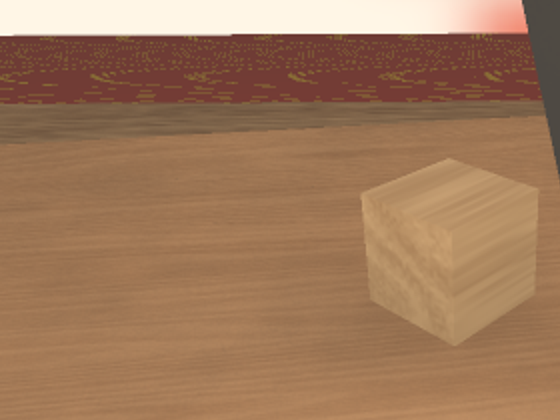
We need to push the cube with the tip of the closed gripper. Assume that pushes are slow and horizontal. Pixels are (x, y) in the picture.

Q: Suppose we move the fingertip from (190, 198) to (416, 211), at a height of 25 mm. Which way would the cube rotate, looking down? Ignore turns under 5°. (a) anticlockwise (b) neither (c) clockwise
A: a
